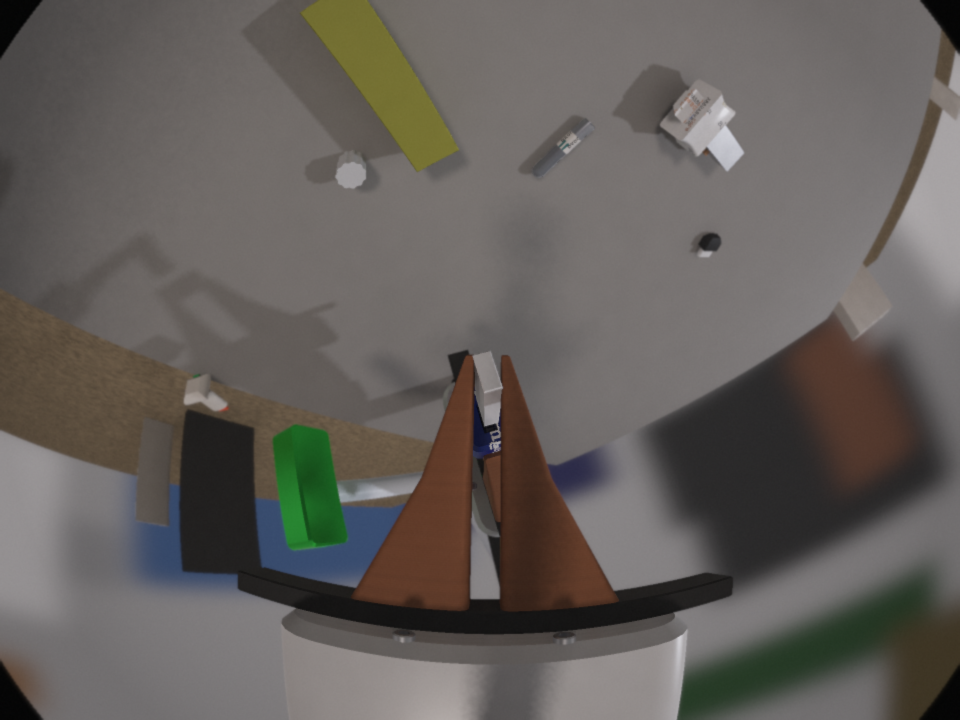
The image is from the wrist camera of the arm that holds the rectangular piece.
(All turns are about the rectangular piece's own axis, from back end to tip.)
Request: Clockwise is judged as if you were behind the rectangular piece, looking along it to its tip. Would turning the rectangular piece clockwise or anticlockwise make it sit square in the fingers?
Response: clockwise

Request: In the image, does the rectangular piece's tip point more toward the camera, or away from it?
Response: away

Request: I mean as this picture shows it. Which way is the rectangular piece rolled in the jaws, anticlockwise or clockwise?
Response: anticlockwise

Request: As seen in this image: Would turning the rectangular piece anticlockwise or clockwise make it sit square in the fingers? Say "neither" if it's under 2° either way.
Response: clockwise
